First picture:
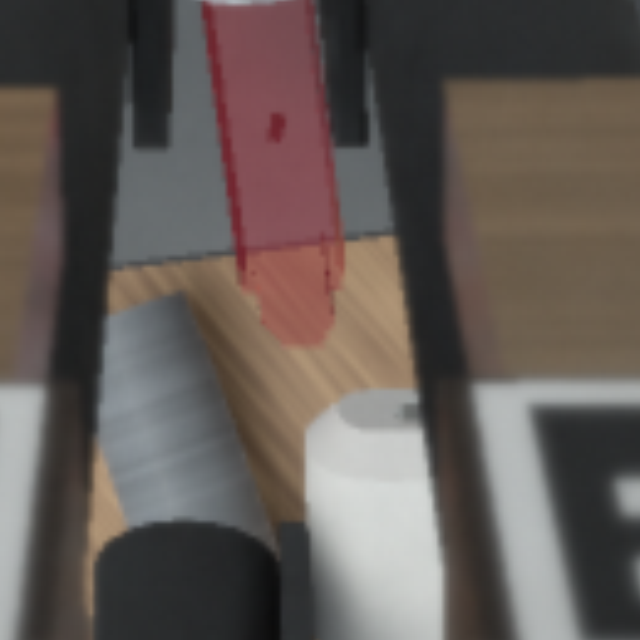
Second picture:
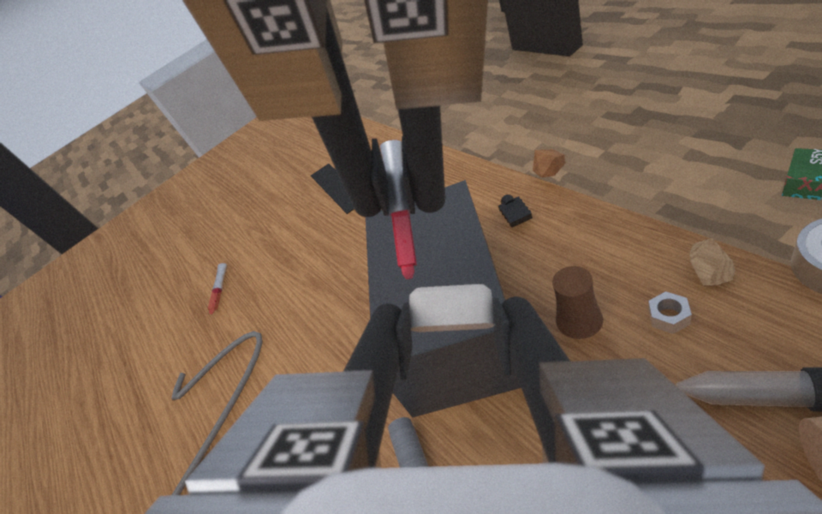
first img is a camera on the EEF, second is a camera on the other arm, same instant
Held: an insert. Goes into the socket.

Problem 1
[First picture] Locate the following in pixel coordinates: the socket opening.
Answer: x=438, y=409

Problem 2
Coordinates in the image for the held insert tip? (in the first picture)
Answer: x=302, y=342

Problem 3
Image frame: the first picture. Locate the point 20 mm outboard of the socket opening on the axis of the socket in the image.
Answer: x=432, y=139

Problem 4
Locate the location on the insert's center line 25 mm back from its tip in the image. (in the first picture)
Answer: x=260, y=21

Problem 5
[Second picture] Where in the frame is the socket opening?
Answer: x=432, y=288

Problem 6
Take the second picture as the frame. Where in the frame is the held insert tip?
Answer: x=409, y=278

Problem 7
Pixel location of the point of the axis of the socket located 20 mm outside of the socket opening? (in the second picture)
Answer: x=430, y=242

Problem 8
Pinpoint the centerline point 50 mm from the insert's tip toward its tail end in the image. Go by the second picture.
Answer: x=394, y=166

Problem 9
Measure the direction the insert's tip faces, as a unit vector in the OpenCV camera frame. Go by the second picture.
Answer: [0.13, 0.96, -0.26]

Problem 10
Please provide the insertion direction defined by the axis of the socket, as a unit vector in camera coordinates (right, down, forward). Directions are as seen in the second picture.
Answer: [0.03, 0.93, -0.35]

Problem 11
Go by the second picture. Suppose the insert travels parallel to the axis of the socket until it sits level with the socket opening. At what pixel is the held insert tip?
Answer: x=409, y=290

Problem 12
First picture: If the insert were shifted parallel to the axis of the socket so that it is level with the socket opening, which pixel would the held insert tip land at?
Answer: x=304, y=409

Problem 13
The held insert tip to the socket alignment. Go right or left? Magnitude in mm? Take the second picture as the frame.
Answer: right, 9.3 mm

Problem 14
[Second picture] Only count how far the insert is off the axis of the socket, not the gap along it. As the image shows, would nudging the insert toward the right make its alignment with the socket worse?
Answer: No

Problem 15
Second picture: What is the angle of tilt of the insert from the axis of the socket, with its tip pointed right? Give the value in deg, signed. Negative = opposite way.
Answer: 6

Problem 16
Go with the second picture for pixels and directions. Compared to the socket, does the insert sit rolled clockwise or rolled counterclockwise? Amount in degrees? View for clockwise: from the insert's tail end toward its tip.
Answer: Unclear from this view: somewhere between 19° clockwise and 11° counterclockwise. A closer look or another angle would help.

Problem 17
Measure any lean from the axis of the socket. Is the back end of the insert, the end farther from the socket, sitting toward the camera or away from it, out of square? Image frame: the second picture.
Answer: Toward the camera

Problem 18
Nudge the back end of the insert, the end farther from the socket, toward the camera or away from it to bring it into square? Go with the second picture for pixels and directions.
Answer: Away from it
